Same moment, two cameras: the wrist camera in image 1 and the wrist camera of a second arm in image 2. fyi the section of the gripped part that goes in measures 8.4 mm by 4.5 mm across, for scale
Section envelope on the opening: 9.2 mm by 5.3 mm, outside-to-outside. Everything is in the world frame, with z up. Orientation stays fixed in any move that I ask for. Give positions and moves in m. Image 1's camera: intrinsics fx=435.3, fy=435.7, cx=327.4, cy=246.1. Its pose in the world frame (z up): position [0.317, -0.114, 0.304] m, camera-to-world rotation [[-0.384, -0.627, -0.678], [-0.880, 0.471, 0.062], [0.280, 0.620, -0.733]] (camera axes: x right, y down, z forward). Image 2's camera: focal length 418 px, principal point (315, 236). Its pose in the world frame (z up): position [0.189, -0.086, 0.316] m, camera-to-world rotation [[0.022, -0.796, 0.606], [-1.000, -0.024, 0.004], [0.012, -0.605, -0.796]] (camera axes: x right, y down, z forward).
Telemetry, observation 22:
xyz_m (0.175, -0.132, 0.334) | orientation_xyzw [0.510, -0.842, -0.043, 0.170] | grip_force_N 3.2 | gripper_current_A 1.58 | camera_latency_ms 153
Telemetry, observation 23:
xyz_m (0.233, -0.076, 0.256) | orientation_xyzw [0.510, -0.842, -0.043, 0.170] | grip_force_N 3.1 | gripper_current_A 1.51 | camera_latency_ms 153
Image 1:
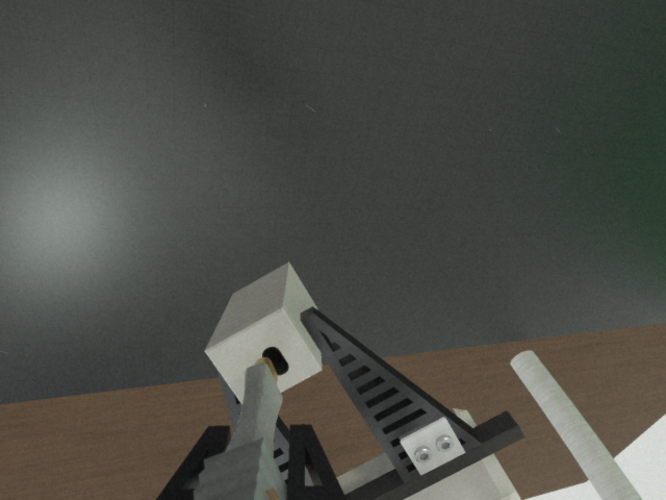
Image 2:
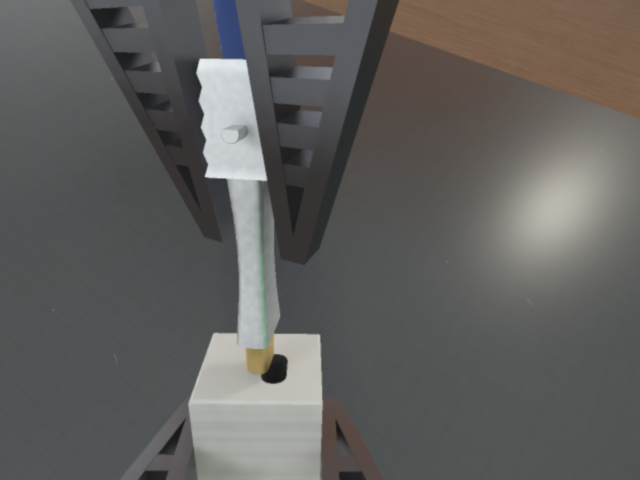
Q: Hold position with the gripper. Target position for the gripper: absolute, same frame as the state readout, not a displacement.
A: (0.233, -0.076, 0.256)
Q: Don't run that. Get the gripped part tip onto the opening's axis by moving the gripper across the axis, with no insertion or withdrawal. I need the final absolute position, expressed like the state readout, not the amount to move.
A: (0.233, -0.079, 0.256)
